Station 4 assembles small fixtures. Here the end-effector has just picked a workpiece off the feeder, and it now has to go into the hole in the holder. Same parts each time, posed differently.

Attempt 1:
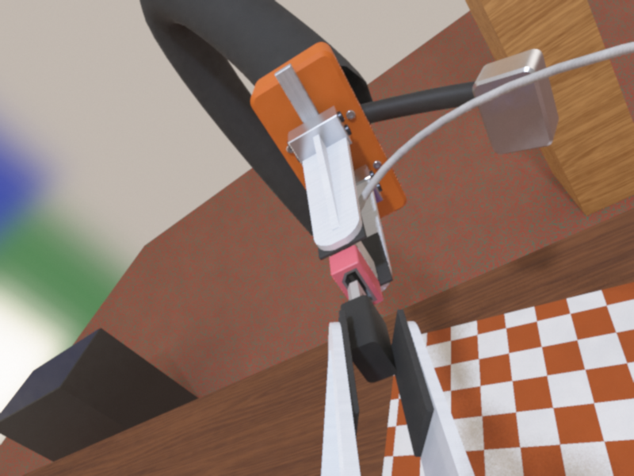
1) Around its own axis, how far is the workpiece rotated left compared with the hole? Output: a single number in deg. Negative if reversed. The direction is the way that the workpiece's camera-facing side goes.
-1
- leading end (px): (359, 296)
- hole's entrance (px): (358, 288)
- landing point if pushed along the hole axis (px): (358, 288)
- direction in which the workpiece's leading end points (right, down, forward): [-0.04, -0.54, 0.84]

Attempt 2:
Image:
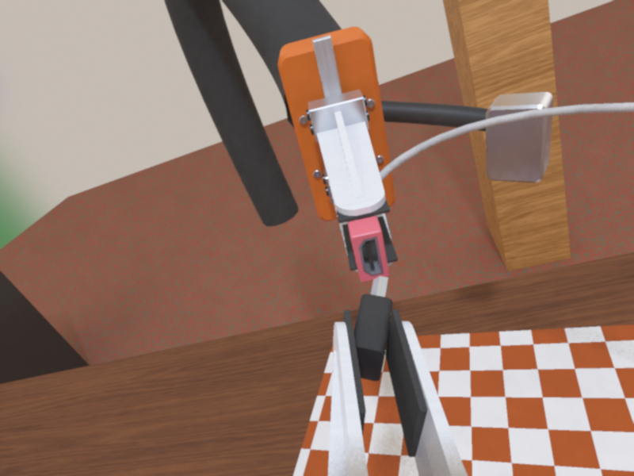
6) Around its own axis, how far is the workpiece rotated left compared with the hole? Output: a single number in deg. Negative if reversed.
-14
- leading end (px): (379, 290)
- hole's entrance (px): (370, 257)
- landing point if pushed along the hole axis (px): (373, 268)
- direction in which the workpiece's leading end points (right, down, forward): [0.24, -0.65, 0.72]

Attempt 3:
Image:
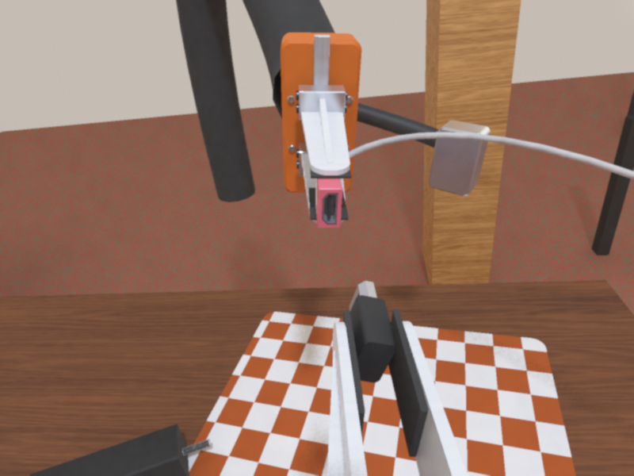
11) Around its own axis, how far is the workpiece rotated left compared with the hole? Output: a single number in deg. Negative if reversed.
-14
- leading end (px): (359, 296)
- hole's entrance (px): (329, 209)
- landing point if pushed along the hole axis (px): (343, 210)
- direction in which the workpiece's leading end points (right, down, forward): [-0.04, -0.54, 0.84]

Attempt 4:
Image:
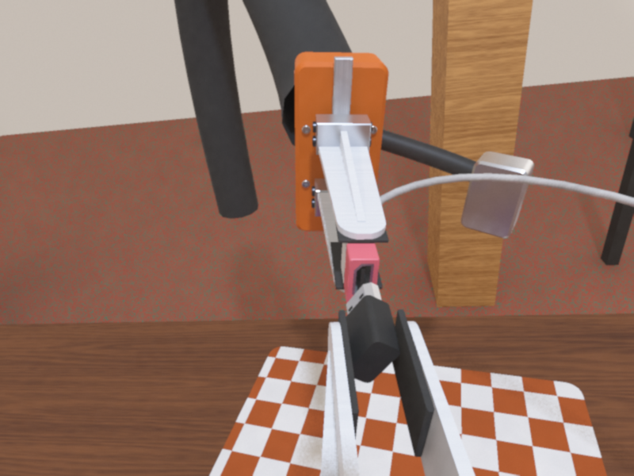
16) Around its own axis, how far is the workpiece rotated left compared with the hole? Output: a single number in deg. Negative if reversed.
-31
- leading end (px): (359, 296)
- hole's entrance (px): (362, 282)
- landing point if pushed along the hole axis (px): (355, 276)
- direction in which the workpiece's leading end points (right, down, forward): [-0.04, -0.54, 0.84]

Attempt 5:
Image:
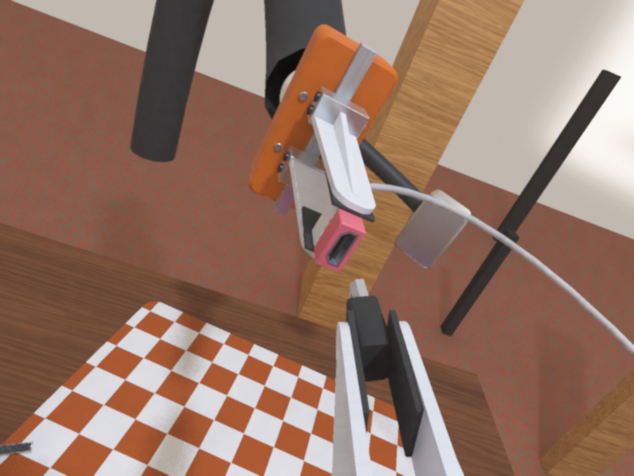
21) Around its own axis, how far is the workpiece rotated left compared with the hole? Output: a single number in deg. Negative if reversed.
29
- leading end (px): (355, 294)
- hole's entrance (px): (340, 248)
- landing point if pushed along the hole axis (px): (347, 257)
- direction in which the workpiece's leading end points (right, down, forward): [-0.11, -0.57, 0.81]

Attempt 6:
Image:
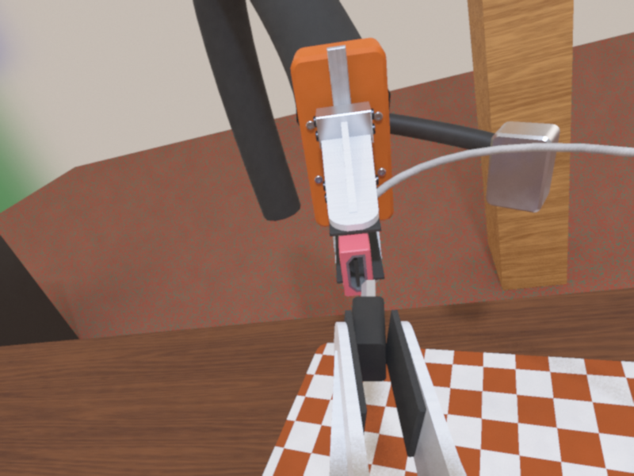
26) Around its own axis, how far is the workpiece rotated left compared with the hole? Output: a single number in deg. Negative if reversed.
-2
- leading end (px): (368, 295)
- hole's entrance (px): (357, 274)
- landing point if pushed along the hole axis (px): (366, 277)
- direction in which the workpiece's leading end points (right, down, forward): [0.10, -0.55, 0.83]

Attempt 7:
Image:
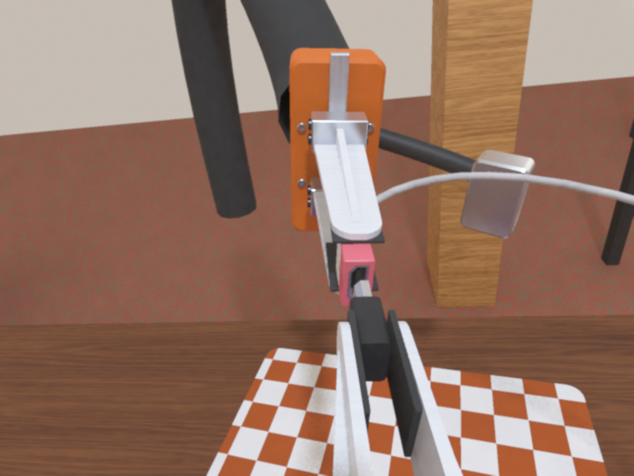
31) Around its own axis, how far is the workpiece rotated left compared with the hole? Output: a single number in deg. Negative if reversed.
0
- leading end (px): (359, 296)
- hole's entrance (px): (357, 284)
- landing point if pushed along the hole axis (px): (357, 284)
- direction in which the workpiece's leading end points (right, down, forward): [-0.04, -0.54, 0.84]

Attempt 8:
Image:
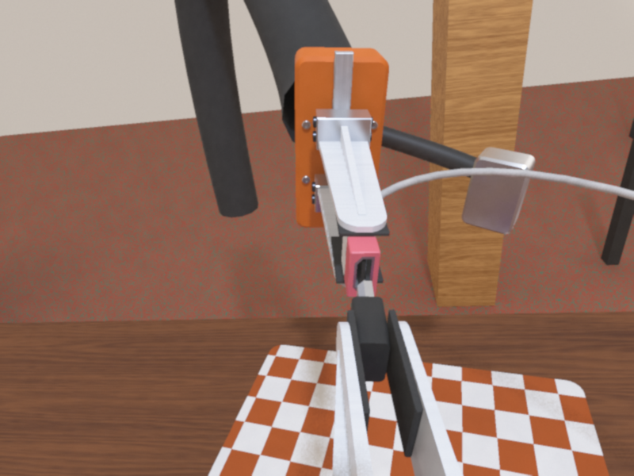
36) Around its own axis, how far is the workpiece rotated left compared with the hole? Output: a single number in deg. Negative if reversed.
0
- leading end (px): (363, 296)
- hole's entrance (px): (363, 275)
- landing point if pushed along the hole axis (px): (358, 275)
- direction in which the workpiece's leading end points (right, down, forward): [0.01, -0.54, 0.84]
